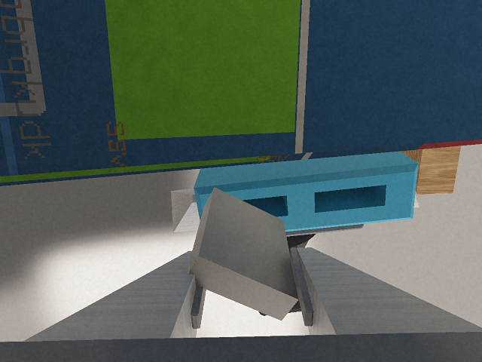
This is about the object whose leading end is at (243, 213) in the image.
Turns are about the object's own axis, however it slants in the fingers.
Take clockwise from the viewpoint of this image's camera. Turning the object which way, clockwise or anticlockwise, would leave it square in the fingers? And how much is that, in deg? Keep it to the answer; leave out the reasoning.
Anticlockwise, 30°
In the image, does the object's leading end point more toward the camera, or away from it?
Away
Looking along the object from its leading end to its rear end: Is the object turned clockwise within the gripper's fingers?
No
